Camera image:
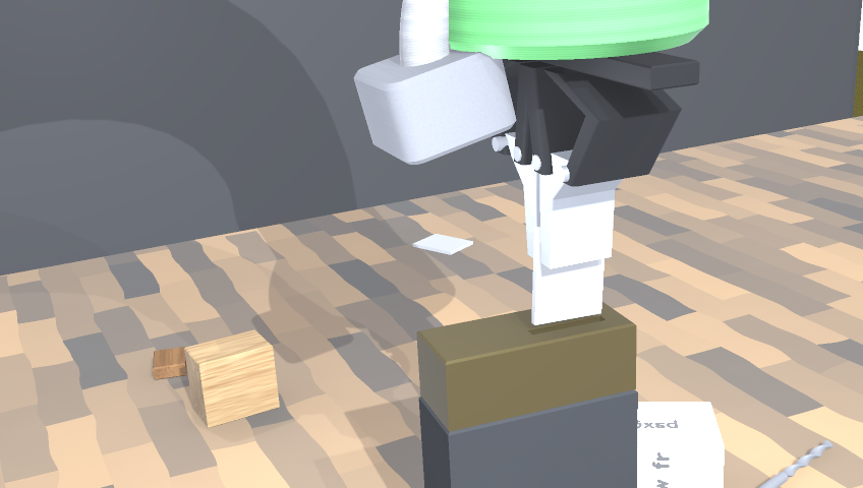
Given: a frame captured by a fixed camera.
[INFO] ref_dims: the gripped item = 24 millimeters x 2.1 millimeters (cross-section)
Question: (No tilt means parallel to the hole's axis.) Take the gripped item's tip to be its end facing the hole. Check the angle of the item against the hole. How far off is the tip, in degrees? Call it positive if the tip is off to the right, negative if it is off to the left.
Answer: -3°
